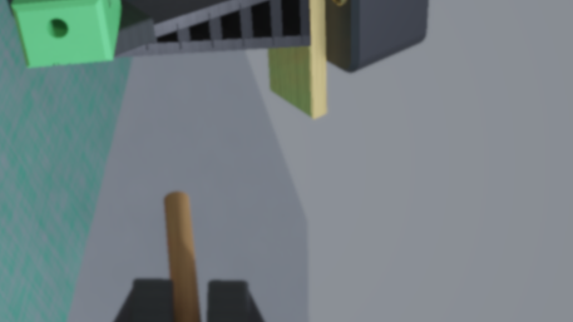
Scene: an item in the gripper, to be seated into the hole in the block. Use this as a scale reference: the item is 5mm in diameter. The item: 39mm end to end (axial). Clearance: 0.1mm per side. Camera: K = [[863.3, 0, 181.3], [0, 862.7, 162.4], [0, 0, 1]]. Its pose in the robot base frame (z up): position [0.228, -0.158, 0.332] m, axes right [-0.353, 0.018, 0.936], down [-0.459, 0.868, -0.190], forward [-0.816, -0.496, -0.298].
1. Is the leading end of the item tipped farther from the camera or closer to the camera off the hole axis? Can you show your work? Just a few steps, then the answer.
Leading end at (176,199)
20 mm back along its center line: (184,286)
If it were straight, that would be at (173,269)
The difference has a component of 17.4 px farther from the camera
At about 4.15 px/mm, that's 17.4 / 4.15 = 4.2 mm
Its back end leans asin(4.2 / 20) = 12° that way, so its leading end points closer to the camera
Answer: Closer

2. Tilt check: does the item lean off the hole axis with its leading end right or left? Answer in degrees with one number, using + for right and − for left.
-8

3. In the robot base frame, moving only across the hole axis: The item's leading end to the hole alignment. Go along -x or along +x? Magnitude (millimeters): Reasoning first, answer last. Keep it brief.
Move right ≈ -30.6 mm, along [-0.49, 0.11, 0.86]
Move farther from the camera ≈ -6.4 mm, along [-0.77, 0.40, -0.50]
x: -30.6 × -0.49 + -6.4 × -0.77 = 19.9 mm
Answer: 19.9 mm +x

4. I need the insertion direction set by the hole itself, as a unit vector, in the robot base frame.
[-0.40, -0.91, -0.11]

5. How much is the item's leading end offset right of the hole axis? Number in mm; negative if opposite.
+30.6

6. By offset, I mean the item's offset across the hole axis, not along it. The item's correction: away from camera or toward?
Toward the camera.

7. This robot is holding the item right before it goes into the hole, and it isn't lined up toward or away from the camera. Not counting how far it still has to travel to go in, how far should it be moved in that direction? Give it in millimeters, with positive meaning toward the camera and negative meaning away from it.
+6.4 mm

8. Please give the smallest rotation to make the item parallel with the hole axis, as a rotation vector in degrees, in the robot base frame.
[0, 2, -14]

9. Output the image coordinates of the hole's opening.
(57,28)

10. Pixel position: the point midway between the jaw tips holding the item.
(190,312)

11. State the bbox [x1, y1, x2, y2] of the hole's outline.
[46, 18, 68, 38]

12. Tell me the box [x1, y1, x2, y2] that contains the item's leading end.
[163, 191, 189, 207]

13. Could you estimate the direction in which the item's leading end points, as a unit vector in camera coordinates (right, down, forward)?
[-0.07, -0.76, 0.65]

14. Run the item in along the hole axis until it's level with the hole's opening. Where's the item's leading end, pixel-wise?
(181,74)

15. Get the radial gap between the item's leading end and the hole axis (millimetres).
31.3
